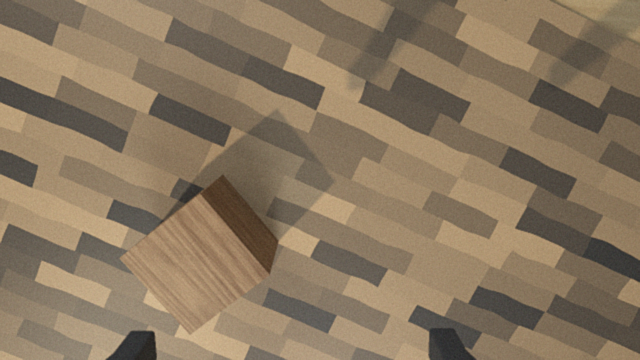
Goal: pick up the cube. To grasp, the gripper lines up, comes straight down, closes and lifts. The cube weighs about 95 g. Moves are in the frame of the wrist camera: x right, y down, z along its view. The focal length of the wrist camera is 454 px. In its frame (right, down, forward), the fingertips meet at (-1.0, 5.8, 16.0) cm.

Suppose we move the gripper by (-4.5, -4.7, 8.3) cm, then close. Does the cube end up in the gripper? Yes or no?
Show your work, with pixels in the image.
Open fingertips: (129, 200) and (308, 199)
Their height above the table: 3.5 cm
Way in: clear.
The fingers overlap it by 1.9 cm from their tips.
They meet a corner or a slope.
That's too steep for friction to hold.
Answer: No
